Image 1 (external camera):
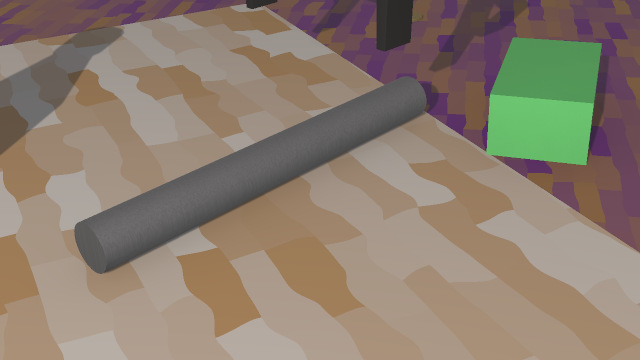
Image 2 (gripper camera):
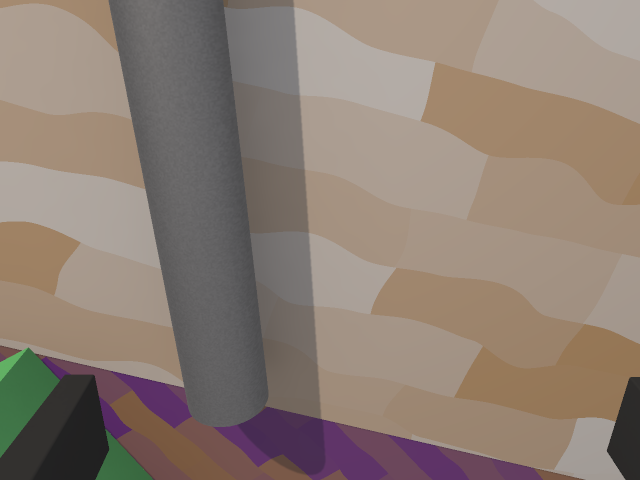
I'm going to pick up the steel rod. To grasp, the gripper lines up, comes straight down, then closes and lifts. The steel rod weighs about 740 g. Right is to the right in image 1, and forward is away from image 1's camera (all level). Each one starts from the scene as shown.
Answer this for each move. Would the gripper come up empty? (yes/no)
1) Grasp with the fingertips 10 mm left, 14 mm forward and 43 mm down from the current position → yes
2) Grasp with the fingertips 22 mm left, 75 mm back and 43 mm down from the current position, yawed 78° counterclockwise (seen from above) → yes
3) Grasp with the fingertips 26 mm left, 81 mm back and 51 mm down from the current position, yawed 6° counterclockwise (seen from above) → no
